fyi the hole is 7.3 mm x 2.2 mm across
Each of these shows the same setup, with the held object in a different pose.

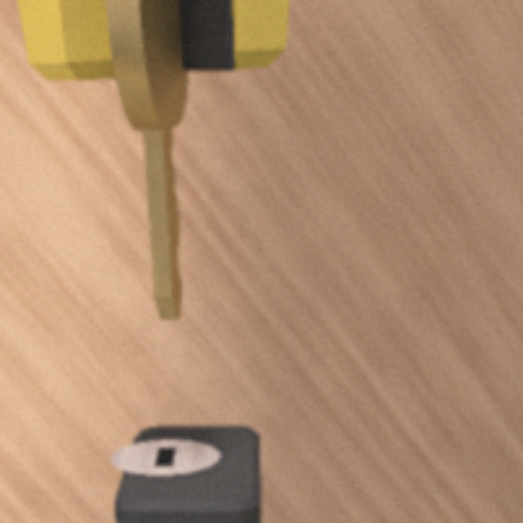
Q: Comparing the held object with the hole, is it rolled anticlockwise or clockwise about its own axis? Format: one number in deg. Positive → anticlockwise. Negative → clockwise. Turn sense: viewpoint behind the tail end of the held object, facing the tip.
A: -6
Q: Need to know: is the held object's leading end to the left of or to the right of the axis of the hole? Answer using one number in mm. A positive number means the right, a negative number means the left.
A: +1.1
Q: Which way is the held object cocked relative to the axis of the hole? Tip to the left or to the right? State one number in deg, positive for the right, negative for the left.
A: +2

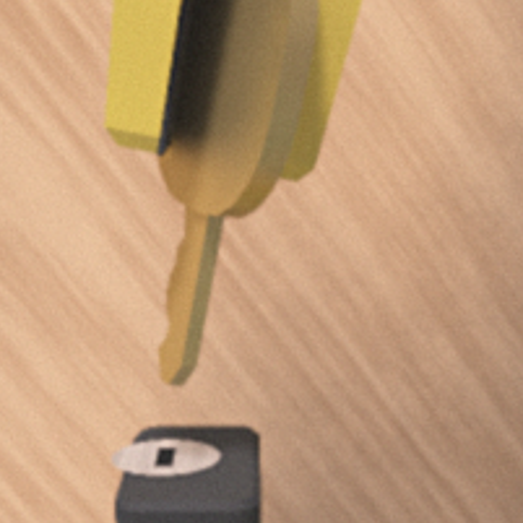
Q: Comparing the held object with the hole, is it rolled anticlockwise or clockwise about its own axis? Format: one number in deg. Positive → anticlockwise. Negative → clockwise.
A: +27
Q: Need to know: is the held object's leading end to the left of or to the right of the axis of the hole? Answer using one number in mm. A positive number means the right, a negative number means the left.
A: +1.1
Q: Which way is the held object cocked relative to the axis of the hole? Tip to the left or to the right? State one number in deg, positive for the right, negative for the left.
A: -12

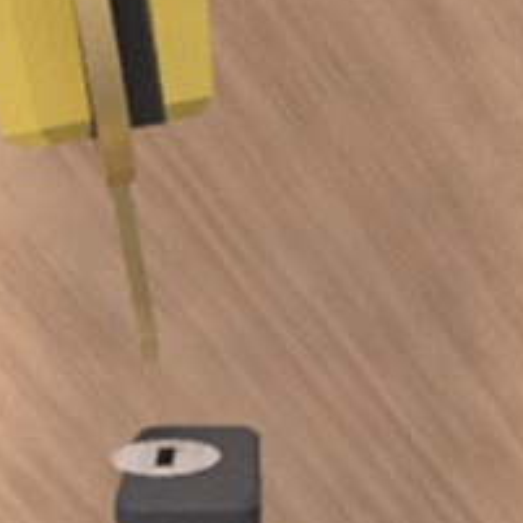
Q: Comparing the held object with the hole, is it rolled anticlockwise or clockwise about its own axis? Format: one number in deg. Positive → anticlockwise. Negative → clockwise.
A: +10
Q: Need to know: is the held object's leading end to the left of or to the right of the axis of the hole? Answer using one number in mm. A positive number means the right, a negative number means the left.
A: -1.2
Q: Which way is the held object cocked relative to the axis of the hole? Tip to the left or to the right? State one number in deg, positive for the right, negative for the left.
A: +8

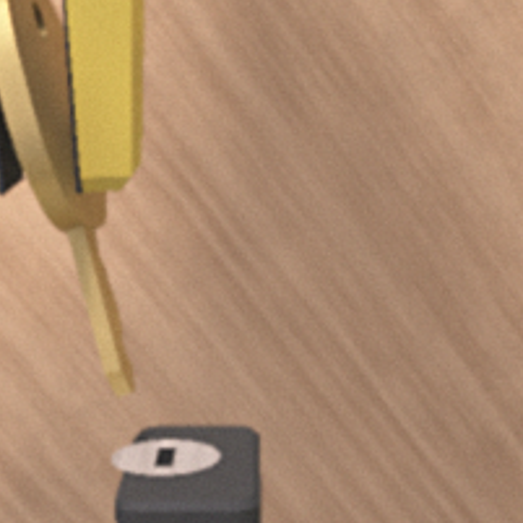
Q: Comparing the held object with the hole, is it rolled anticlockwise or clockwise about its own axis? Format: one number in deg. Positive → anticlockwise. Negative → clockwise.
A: -4
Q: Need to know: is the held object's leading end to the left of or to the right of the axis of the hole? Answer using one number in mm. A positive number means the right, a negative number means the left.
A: -4.4
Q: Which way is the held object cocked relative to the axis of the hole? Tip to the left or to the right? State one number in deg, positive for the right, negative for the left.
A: +12

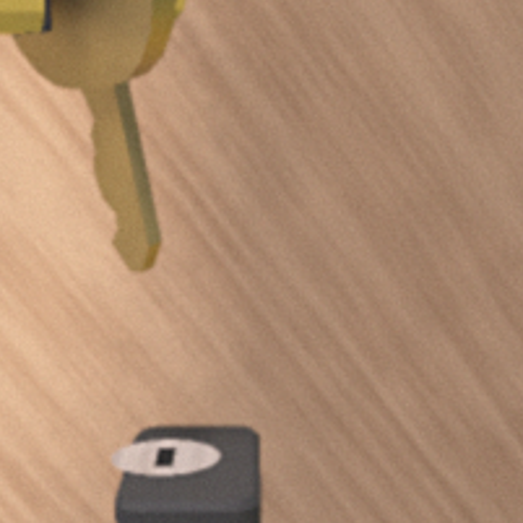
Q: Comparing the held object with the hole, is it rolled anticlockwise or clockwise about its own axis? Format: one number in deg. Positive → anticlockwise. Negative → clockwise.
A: +43
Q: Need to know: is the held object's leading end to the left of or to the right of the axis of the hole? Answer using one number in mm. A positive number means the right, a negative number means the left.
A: -1.8
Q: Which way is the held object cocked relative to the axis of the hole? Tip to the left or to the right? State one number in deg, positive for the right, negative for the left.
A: +10

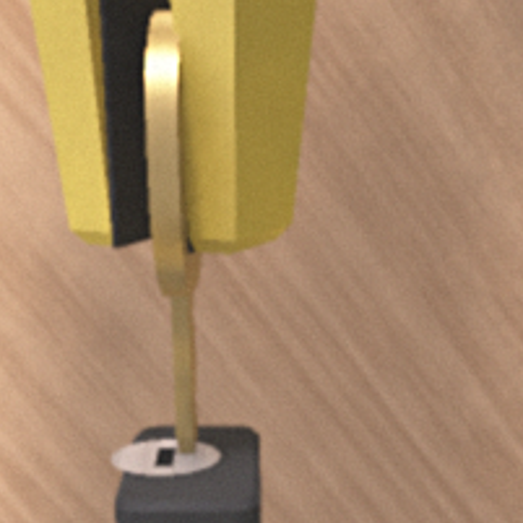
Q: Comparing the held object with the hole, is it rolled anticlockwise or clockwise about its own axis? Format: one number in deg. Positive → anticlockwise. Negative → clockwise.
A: -3
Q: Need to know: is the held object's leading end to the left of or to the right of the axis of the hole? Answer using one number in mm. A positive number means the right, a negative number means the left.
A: +2.7
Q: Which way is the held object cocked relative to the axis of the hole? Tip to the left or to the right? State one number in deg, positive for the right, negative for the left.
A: 0

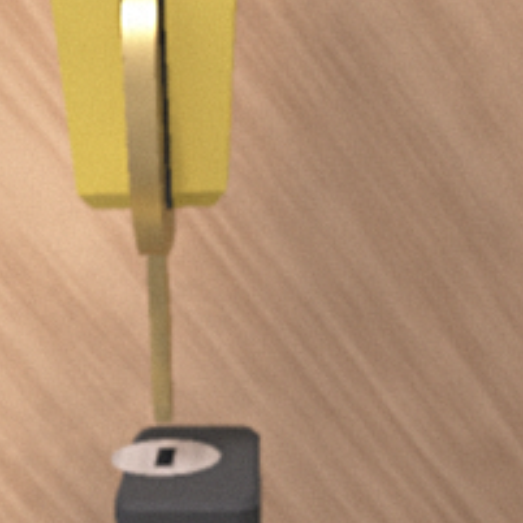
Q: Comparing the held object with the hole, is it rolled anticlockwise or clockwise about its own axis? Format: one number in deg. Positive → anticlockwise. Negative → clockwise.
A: 0
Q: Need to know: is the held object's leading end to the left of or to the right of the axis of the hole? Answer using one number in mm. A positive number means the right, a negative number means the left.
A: 0.0
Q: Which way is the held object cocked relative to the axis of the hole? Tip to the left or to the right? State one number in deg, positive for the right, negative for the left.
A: 0

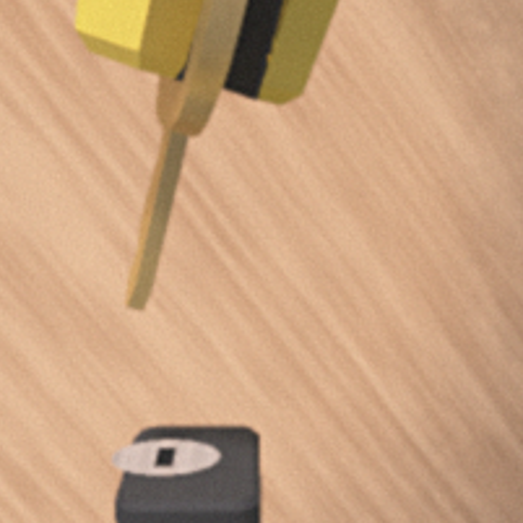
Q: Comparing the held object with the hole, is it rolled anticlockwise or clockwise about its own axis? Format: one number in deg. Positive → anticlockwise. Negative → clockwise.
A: +11
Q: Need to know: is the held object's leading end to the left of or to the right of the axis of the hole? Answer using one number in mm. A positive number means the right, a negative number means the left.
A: -2.9
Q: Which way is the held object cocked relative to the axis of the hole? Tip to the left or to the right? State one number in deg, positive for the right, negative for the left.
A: -16
